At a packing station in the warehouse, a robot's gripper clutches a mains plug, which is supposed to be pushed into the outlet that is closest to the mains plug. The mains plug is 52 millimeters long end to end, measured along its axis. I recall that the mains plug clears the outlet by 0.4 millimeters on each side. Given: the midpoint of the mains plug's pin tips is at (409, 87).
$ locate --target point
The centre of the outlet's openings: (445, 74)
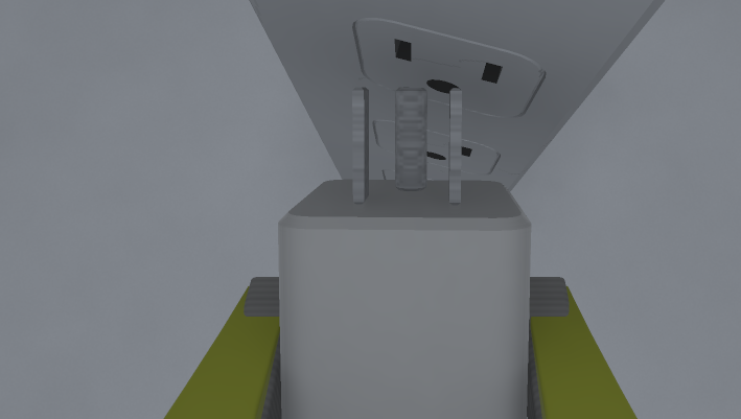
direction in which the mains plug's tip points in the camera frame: [0.01, -0.99, -0.12]
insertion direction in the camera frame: [0.25, -0.95, 0.20]
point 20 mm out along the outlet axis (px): (410, 205)
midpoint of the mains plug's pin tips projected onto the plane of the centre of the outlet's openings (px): (417, 60)
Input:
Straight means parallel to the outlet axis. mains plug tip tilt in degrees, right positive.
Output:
-15
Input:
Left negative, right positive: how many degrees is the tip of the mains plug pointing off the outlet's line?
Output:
-15°
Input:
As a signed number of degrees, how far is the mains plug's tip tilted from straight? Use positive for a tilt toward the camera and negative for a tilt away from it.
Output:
+18°
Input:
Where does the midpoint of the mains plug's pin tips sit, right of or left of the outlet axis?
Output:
left
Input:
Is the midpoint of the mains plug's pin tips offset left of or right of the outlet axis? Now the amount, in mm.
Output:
4 mm left
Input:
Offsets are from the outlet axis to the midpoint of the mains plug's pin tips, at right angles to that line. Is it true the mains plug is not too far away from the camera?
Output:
Yes
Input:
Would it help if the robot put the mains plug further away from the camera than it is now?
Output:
Yes
